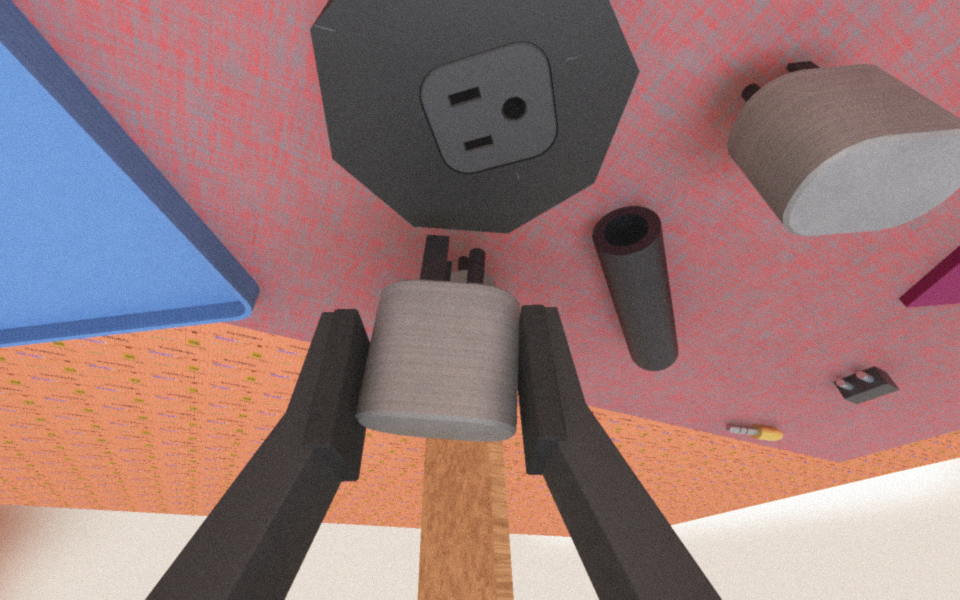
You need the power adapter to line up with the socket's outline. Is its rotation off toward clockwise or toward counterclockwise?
It's off toward clockwise.
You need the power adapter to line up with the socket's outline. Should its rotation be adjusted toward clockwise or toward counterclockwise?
It should be adjusted toward counterclockwise.
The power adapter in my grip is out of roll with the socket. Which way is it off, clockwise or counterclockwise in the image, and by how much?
Clockwise, by 16°.
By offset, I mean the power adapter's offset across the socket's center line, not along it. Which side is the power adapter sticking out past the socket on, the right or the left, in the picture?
left
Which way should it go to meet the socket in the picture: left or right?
Right
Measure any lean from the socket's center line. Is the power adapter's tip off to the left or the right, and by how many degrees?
The right, 6°
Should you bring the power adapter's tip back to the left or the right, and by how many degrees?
The left, 6°
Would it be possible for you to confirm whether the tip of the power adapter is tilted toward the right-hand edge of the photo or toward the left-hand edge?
It is tilted toward the right-hand edge.
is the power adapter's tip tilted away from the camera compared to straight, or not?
no
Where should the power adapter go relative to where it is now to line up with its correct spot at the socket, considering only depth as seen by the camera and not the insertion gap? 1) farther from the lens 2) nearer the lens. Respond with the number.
2
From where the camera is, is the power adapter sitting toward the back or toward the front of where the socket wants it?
back
